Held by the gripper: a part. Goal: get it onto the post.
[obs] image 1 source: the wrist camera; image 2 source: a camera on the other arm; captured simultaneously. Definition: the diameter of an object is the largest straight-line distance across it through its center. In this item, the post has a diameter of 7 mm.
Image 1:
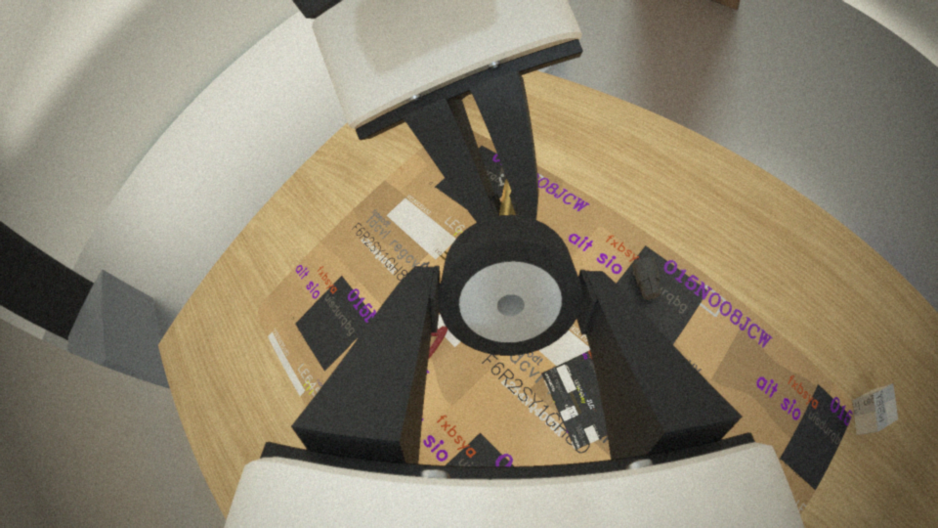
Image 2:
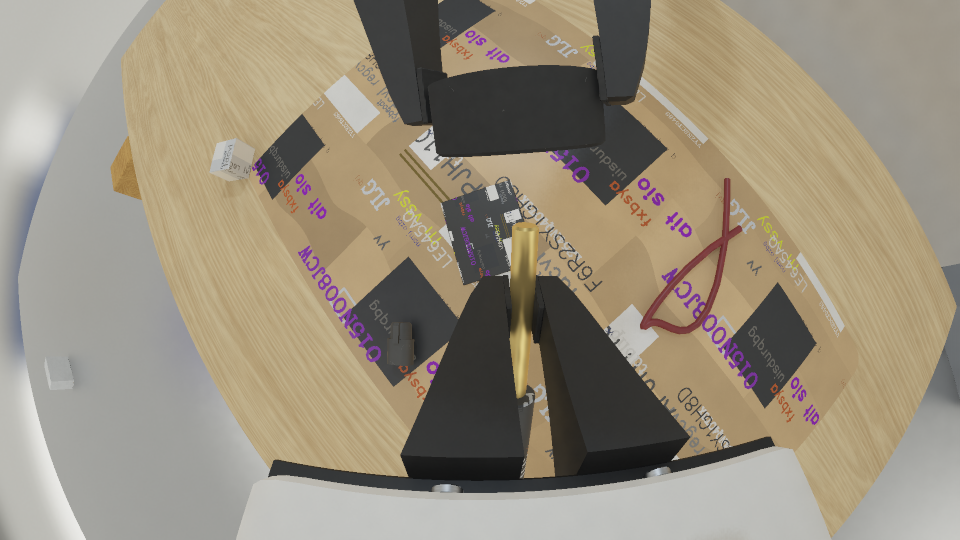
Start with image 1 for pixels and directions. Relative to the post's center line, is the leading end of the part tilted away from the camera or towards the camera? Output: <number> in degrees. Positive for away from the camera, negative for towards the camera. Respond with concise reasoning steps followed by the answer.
If it were straight, the part would be seen about 35° from end-on
It's seen about 33° from end-on
Its tail end leans 35 - 33 = 2° towards the camera, so its leading end points away from the camera
Final answer: 2

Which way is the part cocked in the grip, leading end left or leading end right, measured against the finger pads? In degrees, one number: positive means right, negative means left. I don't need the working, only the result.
2

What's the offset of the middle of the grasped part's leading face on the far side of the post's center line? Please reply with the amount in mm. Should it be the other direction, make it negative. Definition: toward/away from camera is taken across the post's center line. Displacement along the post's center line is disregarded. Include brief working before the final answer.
Image 1: leading end at (508, 272), post at (504, 237)
Image 2: leading end at (520, 146), post at (525, 225)
Let g be the gap along the axis, d the offset away from image 1's camera, and s the offset to the right in image 1
s ≈ 2.6 mm
In image 1 it looks 11.6 mm out along the axis: 0.5 g + 0.87 d - 0.02 s = 11.6
In image 2 it looks 20.0 mm out along the axis: 0.96 g + 0.26 d + 0.08 s = 20.0
Solving: g = 20.1 mm, d = 1.8 mm
Final answer: 1.8

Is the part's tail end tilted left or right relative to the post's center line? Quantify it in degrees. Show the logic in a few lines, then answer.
Leading end at (508, 272)
10 mm back along its center line: (509, 290)
If it were straight, that would be at (506, 291)
The difference has a component of 3.3 px right
At about 3.24 px/mm, that's 3.3 / 3.24 = 1.0 mm
Its tail end leans asin(1.0 / 10) = 6° that way, so its leading end points left
Final answer: 6° right

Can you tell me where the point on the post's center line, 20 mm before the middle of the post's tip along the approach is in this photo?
(500, 267)

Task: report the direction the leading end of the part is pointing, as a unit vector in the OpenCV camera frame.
[0.05, -0.53, 0.85]

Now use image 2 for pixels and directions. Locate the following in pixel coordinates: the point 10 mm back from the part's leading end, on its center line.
(517, 107)

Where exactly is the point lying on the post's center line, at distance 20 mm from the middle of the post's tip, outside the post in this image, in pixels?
(528, 147)

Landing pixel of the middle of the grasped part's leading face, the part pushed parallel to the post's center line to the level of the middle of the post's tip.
(518, 222)

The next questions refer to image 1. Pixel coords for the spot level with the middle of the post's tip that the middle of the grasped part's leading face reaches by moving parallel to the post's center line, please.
(511, 242)

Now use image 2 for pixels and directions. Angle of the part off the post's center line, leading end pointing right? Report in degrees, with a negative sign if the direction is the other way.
6

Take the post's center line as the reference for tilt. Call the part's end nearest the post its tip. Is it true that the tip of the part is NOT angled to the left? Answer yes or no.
yes
